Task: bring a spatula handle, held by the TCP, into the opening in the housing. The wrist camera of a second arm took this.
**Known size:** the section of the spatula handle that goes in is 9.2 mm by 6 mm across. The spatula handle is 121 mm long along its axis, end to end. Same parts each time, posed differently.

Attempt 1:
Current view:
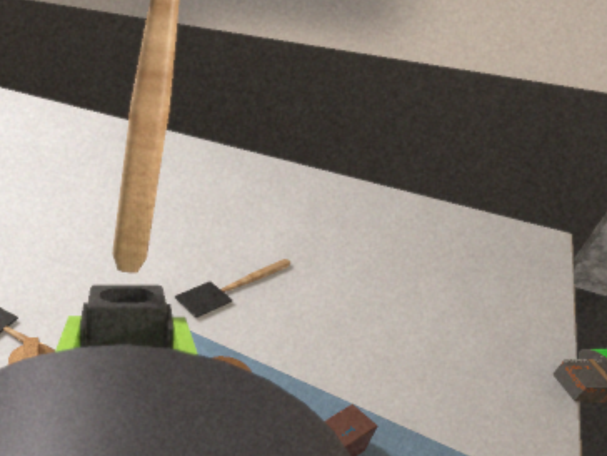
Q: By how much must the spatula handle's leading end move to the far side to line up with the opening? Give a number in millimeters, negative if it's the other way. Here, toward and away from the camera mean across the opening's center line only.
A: -2
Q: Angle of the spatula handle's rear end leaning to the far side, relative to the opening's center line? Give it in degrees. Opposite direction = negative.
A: 0
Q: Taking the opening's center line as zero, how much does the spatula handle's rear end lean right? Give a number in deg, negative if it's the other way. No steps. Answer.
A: 7
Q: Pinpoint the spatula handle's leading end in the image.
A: [127, 270]
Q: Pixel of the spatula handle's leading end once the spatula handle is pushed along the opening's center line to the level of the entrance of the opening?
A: [127, 292]

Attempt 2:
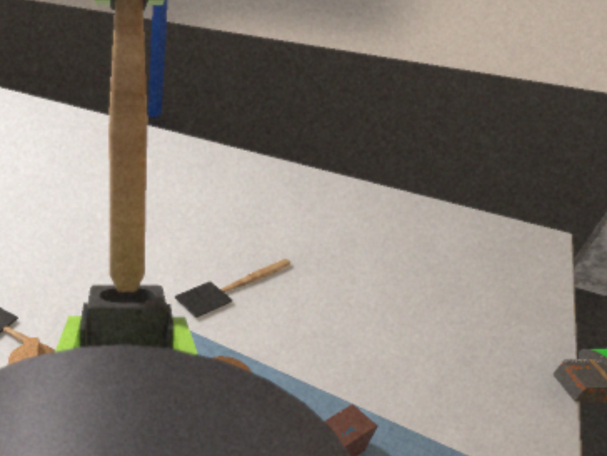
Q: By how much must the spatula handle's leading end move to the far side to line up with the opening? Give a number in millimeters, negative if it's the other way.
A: 0
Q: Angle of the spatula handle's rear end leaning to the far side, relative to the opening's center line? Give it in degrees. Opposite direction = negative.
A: 0
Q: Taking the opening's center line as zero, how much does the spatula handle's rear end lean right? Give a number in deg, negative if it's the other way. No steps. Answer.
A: 0
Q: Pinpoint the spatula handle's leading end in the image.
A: [126, 289]
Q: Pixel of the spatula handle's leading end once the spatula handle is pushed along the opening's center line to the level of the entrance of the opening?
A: [126, 295]

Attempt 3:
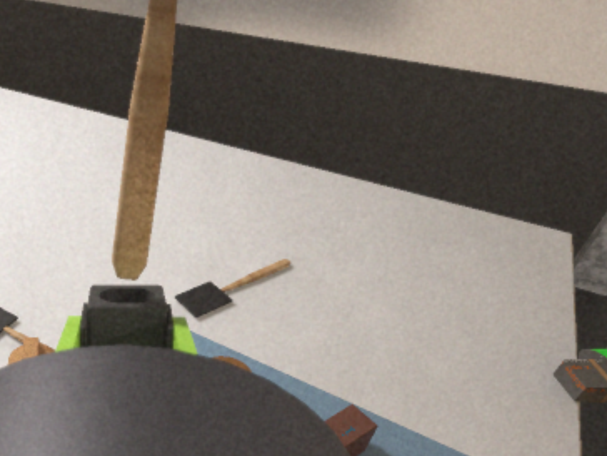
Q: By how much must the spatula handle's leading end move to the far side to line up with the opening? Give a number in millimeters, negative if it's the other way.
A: 2
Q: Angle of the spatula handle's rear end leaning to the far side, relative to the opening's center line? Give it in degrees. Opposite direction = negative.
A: 4
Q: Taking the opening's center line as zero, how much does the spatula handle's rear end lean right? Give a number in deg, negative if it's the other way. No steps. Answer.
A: 7
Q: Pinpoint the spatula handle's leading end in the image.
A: [127, 277]
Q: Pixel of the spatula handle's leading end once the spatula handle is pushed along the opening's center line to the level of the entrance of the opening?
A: [126, 297]

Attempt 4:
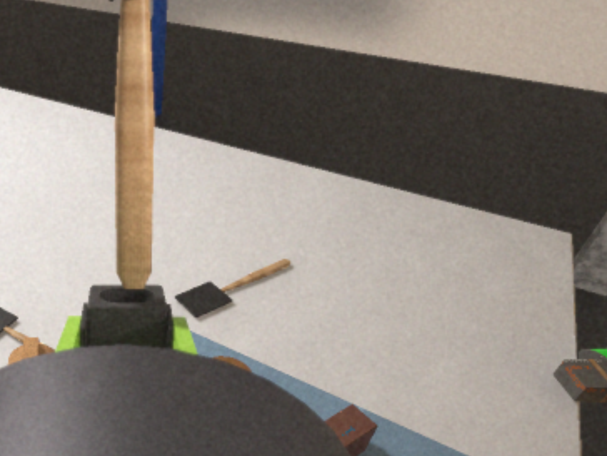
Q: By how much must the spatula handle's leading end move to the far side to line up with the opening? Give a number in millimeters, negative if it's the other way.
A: 2
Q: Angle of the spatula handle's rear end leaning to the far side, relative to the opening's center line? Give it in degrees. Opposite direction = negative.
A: 0
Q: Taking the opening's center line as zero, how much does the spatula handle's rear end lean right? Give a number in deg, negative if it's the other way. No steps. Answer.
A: 0
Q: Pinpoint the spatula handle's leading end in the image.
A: [133, 286]
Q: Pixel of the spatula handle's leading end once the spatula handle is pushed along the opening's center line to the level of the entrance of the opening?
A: [133, 297]

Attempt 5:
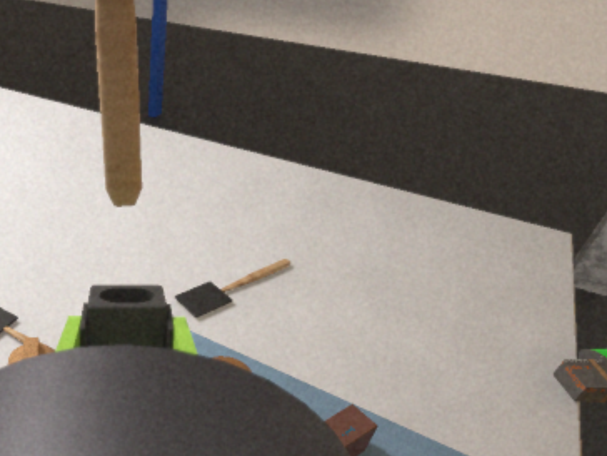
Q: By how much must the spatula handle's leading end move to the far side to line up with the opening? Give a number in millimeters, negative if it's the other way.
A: -1
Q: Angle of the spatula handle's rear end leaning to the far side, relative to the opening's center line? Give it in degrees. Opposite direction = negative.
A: -1
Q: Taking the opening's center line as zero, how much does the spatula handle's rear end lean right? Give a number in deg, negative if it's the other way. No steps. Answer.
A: -3
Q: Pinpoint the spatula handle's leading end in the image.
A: [124, 204]
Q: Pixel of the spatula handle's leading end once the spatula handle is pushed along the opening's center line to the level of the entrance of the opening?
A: [124, 293]

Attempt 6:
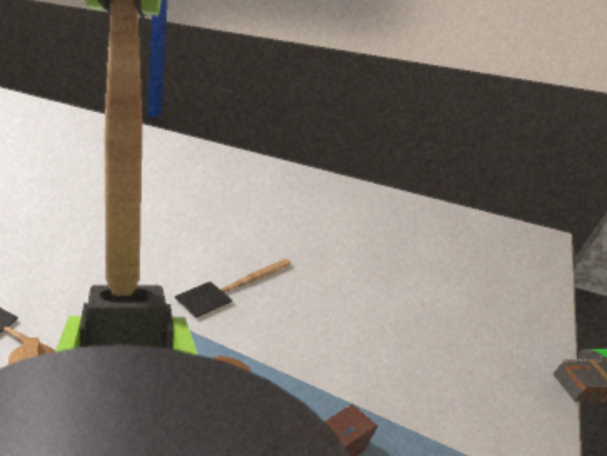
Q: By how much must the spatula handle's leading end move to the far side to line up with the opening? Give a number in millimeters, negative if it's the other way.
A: -1
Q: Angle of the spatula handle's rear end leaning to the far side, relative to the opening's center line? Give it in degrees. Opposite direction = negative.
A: 0
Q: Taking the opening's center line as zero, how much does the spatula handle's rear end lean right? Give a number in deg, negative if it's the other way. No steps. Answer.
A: 0
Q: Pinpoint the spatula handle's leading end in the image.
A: [122, 292]
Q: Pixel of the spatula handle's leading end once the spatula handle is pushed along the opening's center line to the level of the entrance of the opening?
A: [122, 293]
